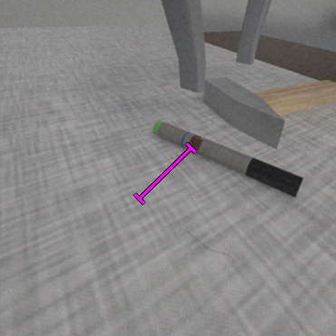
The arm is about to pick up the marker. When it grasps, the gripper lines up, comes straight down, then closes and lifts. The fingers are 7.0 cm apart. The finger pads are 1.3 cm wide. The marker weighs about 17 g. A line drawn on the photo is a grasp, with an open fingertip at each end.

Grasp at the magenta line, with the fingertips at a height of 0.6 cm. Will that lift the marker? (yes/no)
no
